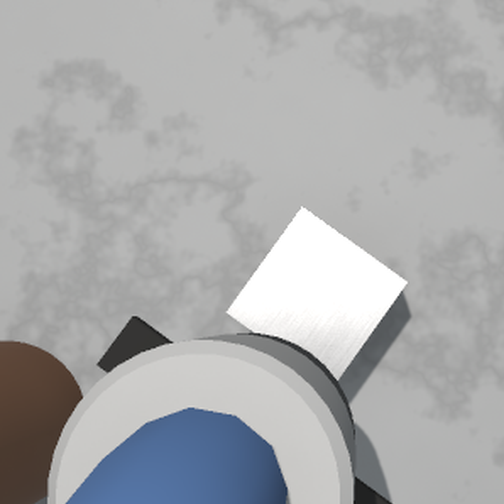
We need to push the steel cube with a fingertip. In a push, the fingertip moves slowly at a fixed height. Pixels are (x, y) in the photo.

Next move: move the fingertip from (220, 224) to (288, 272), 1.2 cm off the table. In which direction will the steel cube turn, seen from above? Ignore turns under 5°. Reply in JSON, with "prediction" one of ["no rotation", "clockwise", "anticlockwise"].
{"prediction": "no rotation"}

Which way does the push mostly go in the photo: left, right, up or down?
right
